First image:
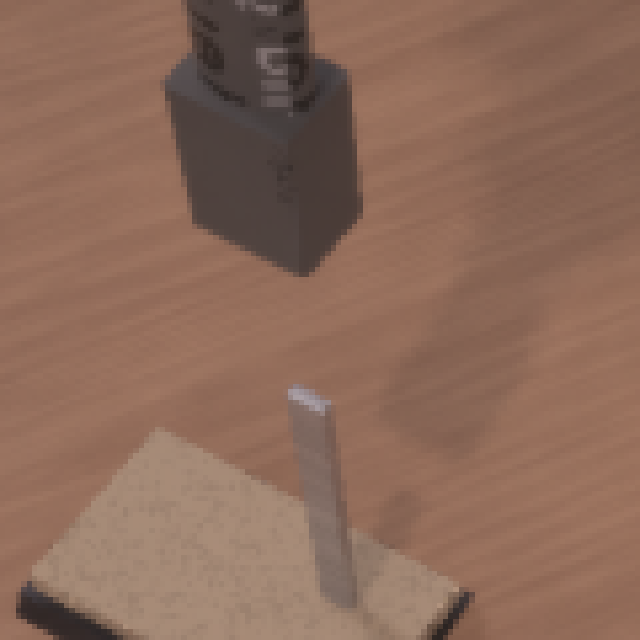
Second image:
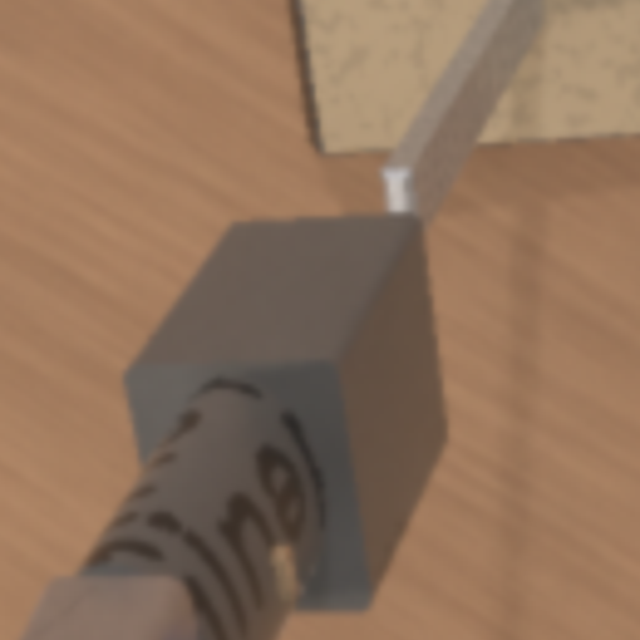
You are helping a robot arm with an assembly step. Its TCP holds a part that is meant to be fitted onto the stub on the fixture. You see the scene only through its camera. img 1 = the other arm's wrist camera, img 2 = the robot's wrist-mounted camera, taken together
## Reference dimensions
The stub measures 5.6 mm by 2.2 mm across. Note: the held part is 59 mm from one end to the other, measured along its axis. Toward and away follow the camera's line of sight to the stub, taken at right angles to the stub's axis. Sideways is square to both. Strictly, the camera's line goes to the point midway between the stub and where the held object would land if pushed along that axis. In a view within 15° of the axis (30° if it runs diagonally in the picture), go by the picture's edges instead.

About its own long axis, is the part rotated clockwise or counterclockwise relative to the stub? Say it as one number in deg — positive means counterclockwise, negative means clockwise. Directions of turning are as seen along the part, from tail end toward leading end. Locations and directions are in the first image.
0

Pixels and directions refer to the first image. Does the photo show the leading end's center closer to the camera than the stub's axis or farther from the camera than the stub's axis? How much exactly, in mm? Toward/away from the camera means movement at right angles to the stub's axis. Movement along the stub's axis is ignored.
farther, 4.1 mm
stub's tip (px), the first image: (308, 395)
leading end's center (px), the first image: (278, 218)
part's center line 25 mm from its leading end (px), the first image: (250, 43)
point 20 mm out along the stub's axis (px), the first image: (291, 287)
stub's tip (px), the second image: (399, 209)
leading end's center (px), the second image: (339, 334)
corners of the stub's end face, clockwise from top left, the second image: (388, 180), (403, 180), (410, 238), (395, 239)
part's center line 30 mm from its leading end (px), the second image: (199, 576)
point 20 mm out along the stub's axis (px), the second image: (329, 329)
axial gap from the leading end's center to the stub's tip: 27.0 mm
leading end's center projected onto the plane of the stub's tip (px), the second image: (435, 170)
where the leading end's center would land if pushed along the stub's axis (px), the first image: (302, 370)
